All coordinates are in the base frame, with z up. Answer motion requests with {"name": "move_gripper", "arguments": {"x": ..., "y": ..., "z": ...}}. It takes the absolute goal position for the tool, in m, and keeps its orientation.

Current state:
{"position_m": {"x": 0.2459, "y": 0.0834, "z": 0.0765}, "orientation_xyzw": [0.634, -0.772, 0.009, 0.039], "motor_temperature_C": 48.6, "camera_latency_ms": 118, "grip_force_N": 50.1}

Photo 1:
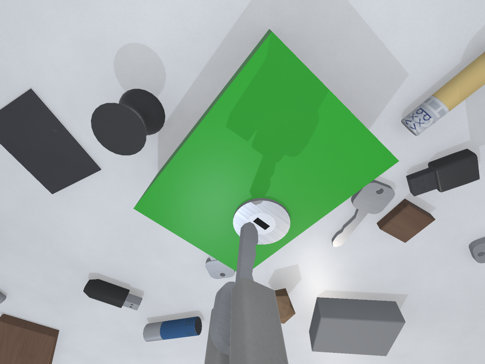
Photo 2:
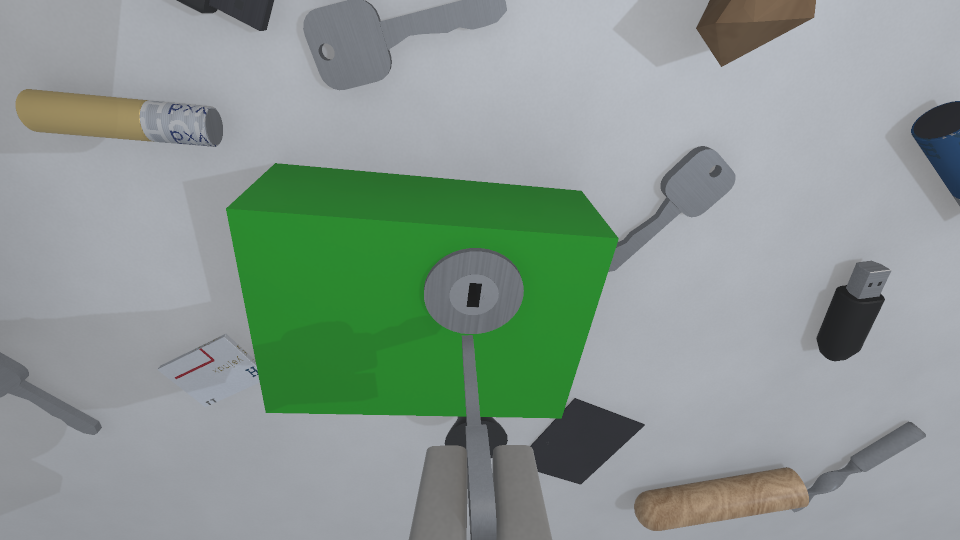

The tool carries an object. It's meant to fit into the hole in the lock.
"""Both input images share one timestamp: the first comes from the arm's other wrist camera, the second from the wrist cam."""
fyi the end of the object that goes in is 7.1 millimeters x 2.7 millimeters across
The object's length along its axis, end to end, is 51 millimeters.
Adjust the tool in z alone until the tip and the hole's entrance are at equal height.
{"name": "move_gripper", "arguments": {"x": 0.2459, "y": 0.0834, "z": 0.0682}}
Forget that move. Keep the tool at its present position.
{"name": "move_gripper", "arguments": {"x": 0.2459, "y": 0.0834, "z": 0.0765}}
